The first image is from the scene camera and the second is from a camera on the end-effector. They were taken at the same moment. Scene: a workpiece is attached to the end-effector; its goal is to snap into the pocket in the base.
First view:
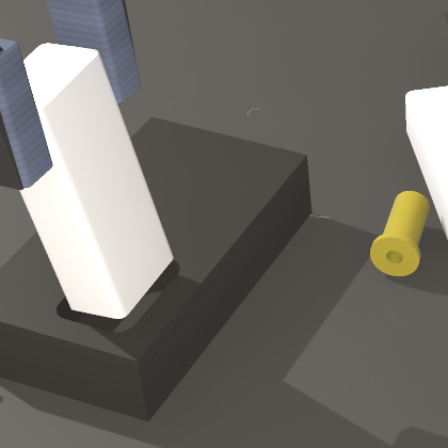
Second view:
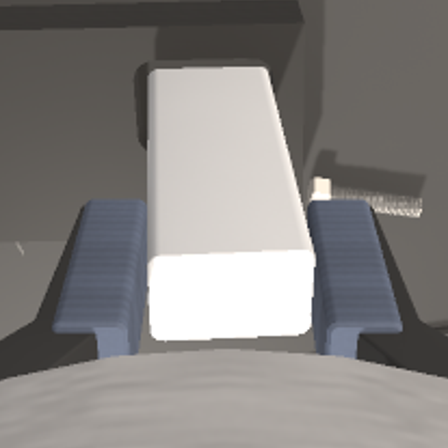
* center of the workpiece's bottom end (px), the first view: (122,282)
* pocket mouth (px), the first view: (119,288)
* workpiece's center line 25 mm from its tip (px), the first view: (91,204)
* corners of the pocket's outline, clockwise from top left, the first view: (113,243), (186,263), (125,336), (48,314)
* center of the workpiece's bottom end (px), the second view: (208,103)
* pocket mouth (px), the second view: (204,107)
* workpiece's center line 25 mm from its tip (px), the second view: (216,166)
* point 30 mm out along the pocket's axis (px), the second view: (201,165)
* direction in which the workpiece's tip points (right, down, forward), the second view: [-0.07, -0.54, 0.84]
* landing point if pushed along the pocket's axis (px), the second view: (208,97)
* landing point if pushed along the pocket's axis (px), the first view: (125,293)
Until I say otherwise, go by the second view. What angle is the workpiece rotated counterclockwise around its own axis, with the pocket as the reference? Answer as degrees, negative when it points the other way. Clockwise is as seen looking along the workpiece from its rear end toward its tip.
-1.4
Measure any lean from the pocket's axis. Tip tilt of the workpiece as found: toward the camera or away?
As found, the tip is tilted 7.1° toward the camera.
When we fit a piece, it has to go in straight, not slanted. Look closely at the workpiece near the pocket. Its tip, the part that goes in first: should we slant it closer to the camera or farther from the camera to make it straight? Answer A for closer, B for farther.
B
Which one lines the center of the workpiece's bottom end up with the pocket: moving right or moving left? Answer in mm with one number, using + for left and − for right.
0.9
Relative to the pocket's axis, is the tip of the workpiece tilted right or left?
left
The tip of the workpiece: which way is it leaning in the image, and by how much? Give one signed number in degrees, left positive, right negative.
4.4°
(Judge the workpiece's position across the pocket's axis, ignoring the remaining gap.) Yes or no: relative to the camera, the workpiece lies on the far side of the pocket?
No
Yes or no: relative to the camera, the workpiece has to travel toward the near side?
No
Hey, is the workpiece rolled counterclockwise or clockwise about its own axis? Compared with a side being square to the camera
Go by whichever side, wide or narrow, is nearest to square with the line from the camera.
clockwise
